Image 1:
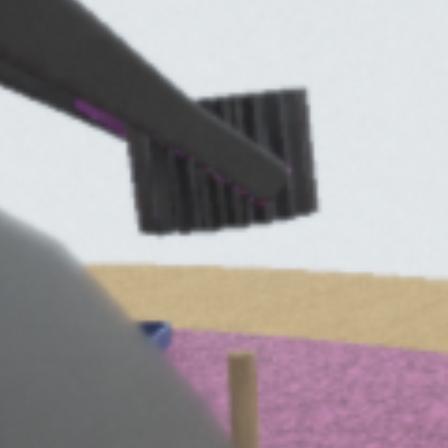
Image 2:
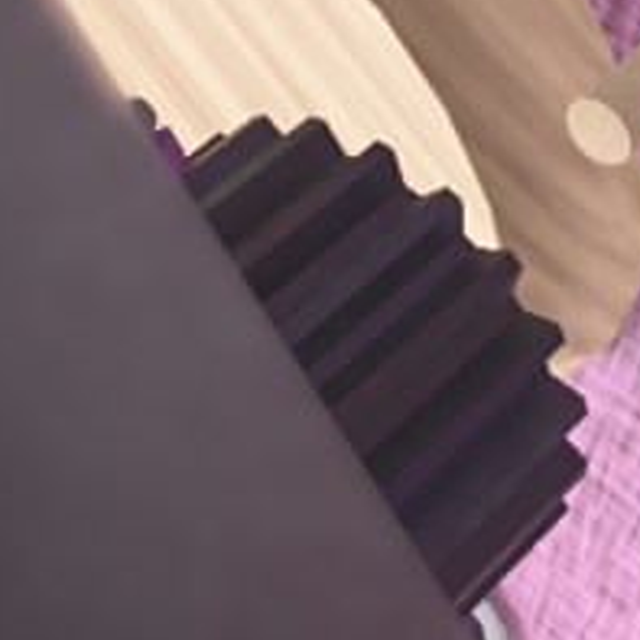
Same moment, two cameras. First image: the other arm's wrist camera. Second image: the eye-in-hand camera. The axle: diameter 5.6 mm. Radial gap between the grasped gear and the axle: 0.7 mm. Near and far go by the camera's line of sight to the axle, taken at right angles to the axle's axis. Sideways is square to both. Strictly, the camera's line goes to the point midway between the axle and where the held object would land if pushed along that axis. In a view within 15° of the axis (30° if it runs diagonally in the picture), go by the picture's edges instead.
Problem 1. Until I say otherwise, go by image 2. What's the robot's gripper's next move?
Tilt the grasped gear's back end 4.8° away from the viewer, pivoting on its leading end. Move the grasped gear 1.2 mm away from the viewer. Then guide it straight on.
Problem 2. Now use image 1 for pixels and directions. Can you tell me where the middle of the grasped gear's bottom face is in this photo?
[228, 219]
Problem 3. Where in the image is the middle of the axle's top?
[241, 352]
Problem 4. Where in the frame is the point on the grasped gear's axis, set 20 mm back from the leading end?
[216, 114]
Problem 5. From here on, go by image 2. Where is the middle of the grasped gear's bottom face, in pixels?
[372, 337]
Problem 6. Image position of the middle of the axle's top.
[598, 131]
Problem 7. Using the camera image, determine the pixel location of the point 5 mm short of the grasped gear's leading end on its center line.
[324, 379]
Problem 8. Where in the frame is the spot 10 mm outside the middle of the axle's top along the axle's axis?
[511, 207]
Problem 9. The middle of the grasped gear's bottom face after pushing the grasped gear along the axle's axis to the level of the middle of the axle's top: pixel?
[609, 129]
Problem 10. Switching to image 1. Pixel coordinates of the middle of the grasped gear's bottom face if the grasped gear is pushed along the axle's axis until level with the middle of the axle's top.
[235, 353]
